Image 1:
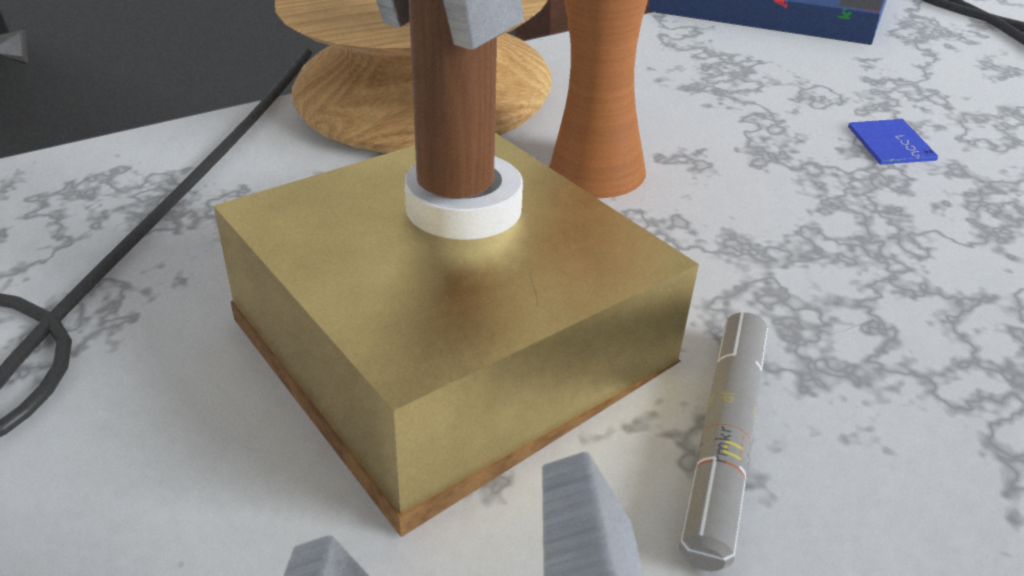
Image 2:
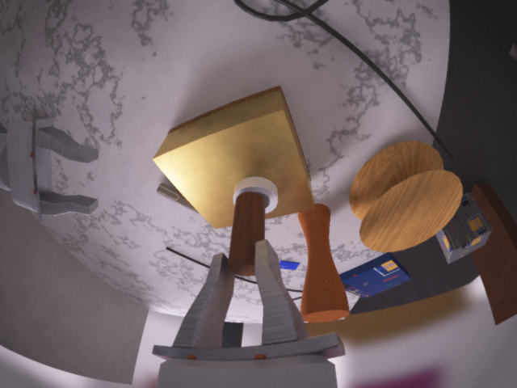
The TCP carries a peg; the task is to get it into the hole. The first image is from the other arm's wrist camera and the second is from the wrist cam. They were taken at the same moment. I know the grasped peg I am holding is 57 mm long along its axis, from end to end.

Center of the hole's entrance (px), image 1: (463, 178)
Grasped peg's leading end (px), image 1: (455, 182)
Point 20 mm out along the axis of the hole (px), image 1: (464, 115)
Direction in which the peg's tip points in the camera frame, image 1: [-0.03, 0.80, 0.60]
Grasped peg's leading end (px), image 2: (250, 200)
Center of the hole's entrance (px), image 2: (255, 201)
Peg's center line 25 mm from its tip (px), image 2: (248, 227)
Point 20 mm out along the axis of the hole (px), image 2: (254, 223)
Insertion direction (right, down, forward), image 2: [0.04, -0.74, 0.67]
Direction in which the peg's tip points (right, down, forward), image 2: [0.03, -0.73, 0.68]
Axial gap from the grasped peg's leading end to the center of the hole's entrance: 1.2 mm
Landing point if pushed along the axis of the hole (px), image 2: (250, 198)
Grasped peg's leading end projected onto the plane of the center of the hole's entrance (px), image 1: (455, 185)

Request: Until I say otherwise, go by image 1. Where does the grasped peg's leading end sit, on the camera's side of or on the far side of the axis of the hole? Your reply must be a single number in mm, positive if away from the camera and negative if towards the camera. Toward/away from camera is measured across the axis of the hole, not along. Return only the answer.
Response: -4.2

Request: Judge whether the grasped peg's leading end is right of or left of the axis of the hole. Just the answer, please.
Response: Left

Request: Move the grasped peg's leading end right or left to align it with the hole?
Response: Right

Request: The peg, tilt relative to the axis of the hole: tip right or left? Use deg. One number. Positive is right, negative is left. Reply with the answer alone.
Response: 1
